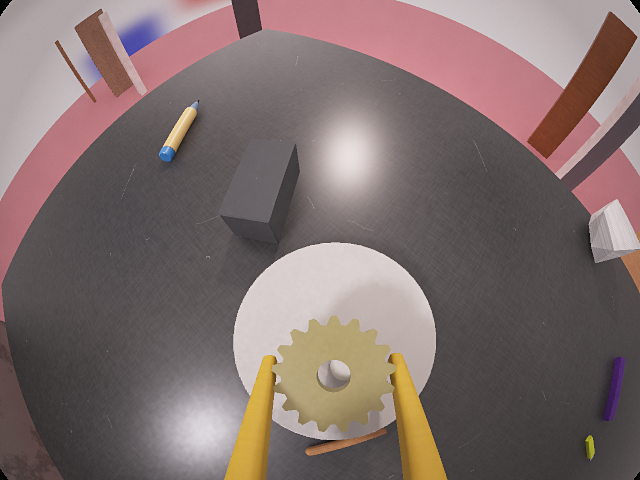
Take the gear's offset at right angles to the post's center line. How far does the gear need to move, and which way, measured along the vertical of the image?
2.9 mm toward the top

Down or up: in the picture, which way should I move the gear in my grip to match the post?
up

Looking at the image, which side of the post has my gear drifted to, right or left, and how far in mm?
Left, 5.2 mm
